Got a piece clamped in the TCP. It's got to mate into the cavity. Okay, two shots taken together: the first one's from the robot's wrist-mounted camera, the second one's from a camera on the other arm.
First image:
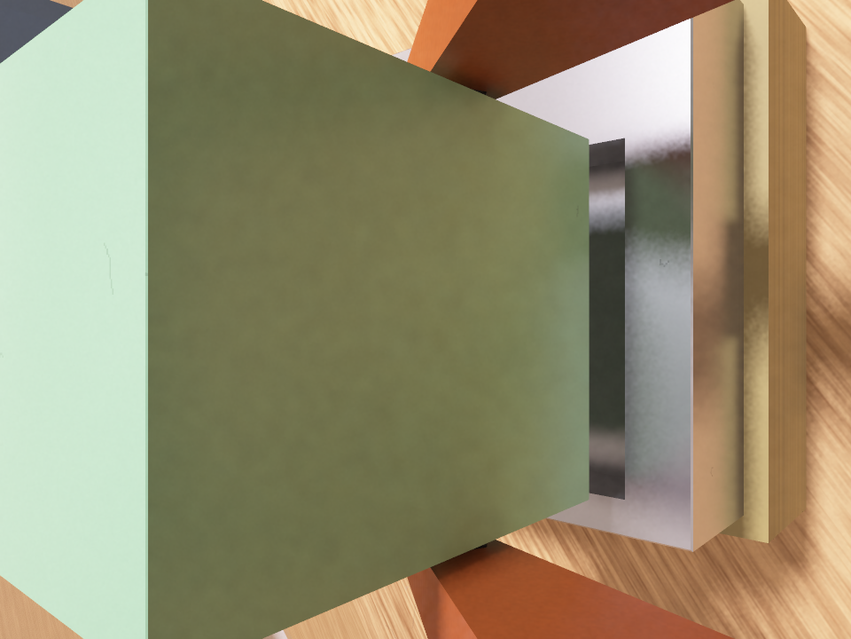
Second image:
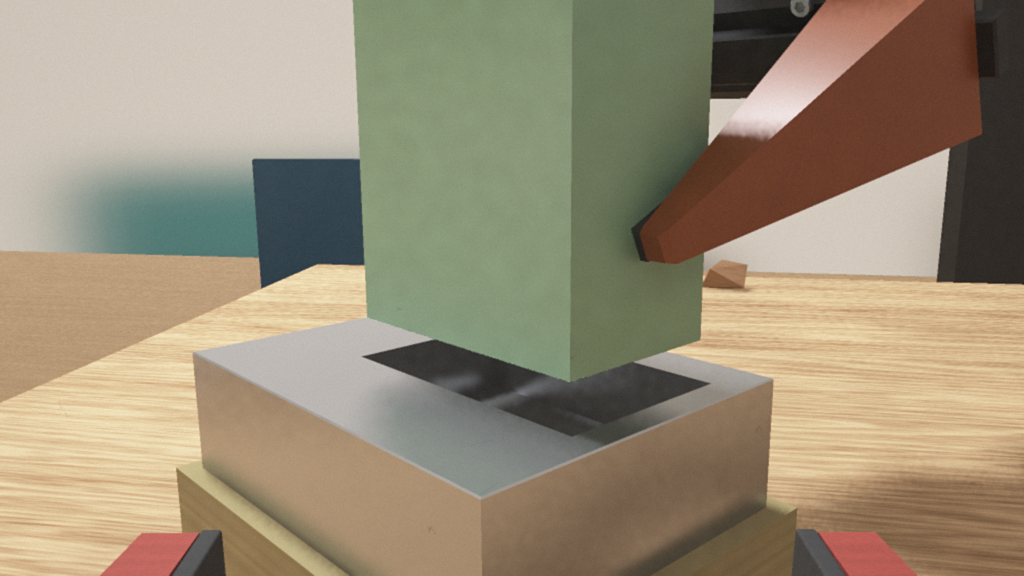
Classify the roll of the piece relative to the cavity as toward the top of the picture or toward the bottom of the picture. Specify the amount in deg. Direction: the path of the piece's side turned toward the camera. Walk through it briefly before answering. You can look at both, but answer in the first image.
Across its leading end, its midline runs from (500, 156) to (500, 482)
Matched to the cavity, that would run from (500, 156) to (500, 482)
So it's rolled about 0°
=> 0 degrees

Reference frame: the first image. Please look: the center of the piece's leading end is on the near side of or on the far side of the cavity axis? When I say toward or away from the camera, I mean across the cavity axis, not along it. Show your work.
The first image: leading end at (500, 319), cavity at (529, 318)
The second image: leading end at (524, 328), cavity at (526, 369)
Let g be the gap along the axis, d the offset away from the first image's camera, and s the offset downward in the first image
s ≈ 0.1 mm
In the first image it looks 5.1 mm out along the axis: 0.54 g + 0.84 d = 5.1
In the second image it looks 8.0 mm out along the axis: 0.95 g - 0.21 d - 0.22 s = 8.0
Solving: g = 8.6 mm, d = 0.6 mm
=> Far side
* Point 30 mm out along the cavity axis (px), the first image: (424, 318)
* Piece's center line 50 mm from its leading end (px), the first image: (268, 319)
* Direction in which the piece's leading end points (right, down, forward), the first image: [0.66, 0.00, 0.75]
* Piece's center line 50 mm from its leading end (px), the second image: (522, 67)
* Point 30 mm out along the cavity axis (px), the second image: (525, 220)
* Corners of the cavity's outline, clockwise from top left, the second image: (360, 356), (496, 324), (711, 383), (572, 436)
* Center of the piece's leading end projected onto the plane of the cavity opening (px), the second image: (524, 370)
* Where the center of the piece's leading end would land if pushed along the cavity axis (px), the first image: (526, 319)
